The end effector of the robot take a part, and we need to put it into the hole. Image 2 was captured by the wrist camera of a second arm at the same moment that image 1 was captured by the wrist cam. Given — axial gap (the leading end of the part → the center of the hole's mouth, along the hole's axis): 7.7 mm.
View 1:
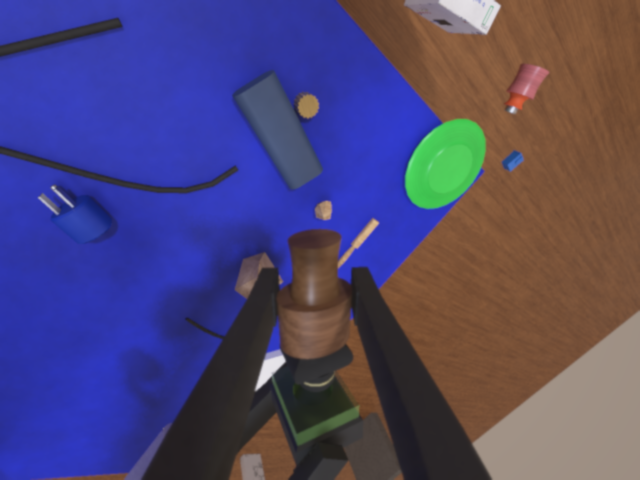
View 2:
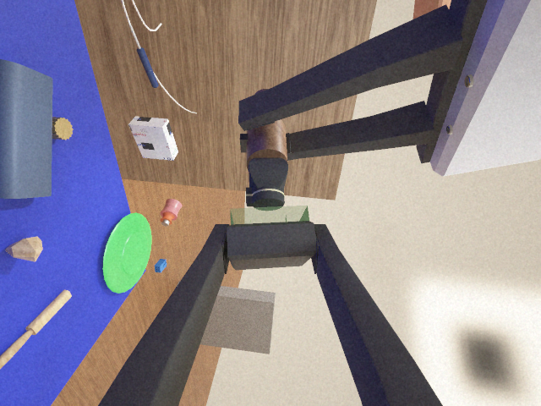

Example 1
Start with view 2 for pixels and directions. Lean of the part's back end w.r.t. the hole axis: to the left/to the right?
right
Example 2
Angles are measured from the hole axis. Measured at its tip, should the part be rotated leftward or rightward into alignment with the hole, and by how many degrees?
Rightward, 2.2°
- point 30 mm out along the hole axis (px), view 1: (309, 340)
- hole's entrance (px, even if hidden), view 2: (267, 217)
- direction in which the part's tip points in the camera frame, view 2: [0.03, 0.92, -0.40]
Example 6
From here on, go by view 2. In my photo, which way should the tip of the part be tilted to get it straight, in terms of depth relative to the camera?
Away from the camera
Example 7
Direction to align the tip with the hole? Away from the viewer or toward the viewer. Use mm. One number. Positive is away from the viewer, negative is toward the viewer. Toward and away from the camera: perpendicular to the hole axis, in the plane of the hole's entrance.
-2
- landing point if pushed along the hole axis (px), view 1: (316, 387)
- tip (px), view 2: (268, 205)
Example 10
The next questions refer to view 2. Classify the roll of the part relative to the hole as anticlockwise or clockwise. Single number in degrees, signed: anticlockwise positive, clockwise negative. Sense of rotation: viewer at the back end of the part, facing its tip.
-0.3
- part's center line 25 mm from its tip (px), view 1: (315, 336)
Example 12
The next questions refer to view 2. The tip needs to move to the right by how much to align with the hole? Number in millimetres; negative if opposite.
-1
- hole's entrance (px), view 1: (312, 387)
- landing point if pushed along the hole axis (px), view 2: (269, 218)
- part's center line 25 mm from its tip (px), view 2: (266, 165)
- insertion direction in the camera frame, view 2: [0.07, 0.93, -0.37]
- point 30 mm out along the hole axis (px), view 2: (264, 167)
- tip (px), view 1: (315, 376)
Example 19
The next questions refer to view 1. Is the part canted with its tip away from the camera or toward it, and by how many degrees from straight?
Tip away from the camera, 1.6°
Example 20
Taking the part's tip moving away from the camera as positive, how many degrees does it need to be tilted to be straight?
-1.6°
